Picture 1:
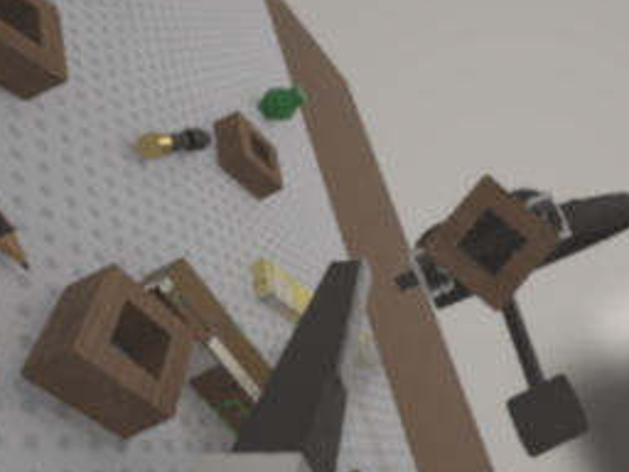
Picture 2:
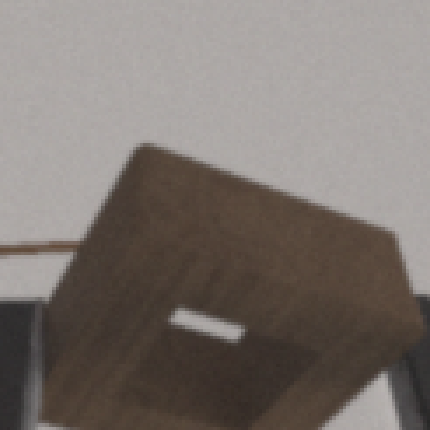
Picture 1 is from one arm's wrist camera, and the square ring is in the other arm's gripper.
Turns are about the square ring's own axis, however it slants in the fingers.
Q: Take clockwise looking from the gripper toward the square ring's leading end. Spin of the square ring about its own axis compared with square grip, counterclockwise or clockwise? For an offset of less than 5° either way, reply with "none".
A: clockwise

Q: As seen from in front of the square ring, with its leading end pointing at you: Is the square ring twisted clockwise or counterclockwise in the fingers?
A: counterclockwise

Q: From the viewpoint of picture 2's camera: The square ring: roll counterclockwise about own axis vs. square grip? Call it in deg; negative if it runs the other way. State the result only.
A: -25

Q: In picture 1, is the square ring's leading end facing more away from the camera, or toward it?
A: toward
